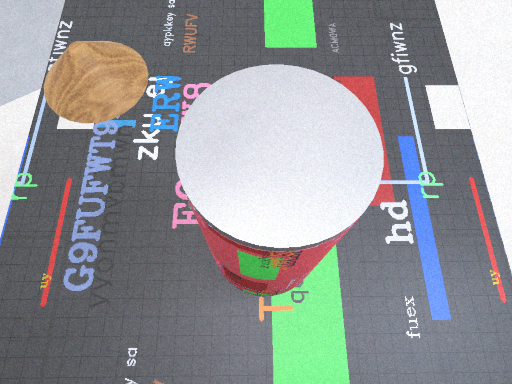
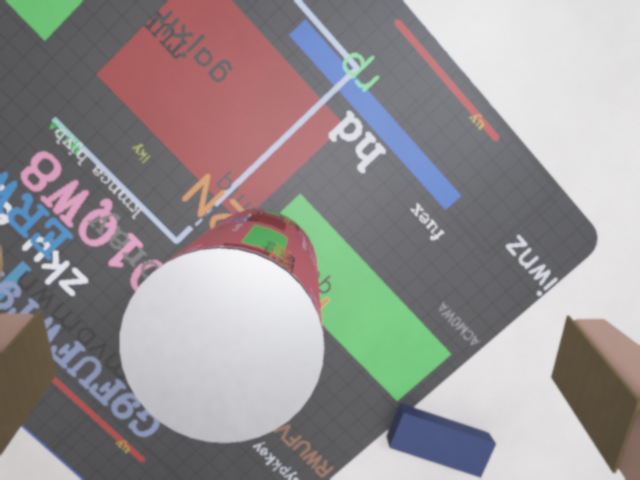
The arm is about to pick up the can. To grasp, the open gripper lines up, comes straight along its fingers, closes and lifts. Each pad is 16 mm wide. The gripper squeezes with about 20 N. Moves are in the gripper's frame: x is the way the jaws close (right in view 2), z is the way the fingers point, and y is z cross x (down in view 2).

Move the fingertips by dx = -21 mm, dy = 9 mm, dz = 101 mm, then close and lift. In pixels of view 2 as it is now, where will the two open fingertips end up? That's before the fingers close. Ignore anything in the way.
[119, 209] and [389, 212]

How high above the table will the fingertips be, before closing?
78 mm

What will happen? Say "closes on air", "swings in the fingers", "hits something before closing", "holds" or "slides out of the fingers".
slides out of the fingers
